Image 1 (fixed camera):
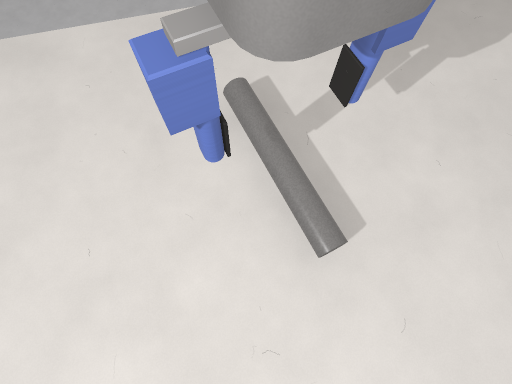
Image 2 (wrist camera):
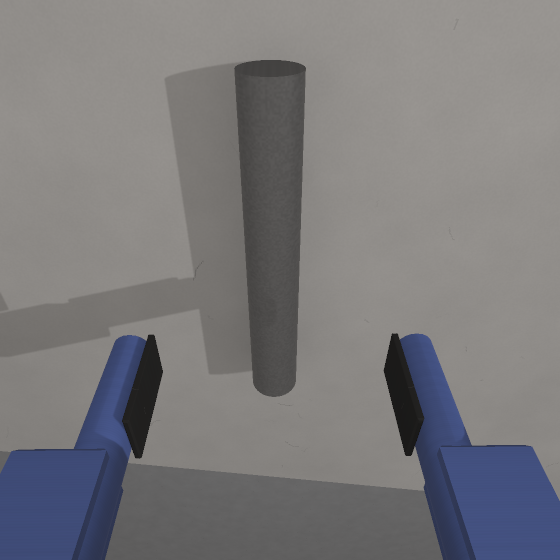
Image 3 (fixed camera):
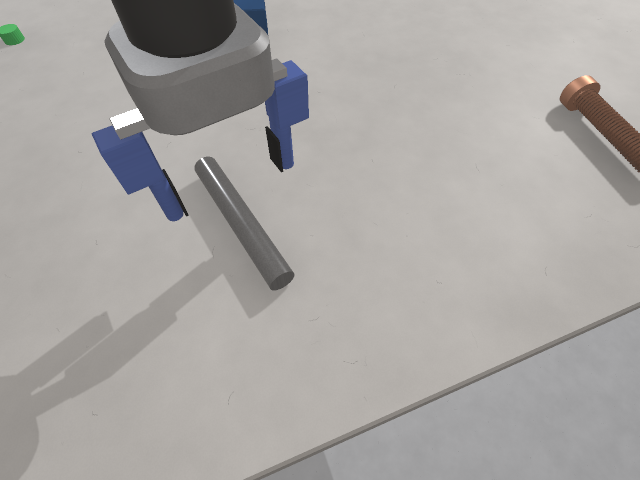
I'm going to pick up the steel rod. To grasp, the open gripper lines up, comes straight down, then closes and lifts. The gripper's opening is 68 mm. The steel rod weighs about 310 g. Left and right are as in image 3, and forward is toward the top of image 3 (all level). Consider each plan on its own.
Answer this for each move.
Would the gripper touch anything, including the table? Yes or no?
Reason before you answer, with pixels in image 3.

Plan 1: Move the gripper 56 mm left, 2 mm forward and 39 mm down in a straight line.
Path of the gripper's tip: (231, 185) to (170, 218)
Height above the table: 51 mm to 12 mm
After 55 mm, a finger hits the steel rod at (221, 186).
Answer: Yes

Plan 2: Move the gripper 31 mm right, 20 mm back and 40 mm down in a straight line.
Path of the gripper's tip: (231, 185) to (281, 241)
Height above the table: 51 mm to 11 mm
Nothing is in the way.
Answer: No

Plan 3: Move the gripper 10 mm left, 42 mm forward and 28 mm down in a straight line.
Path of the gripper's tip: (231, 185) to (233, 169)
Height above the table: 51 mm to 22 mm
Nothing is in the way.
Answer: No
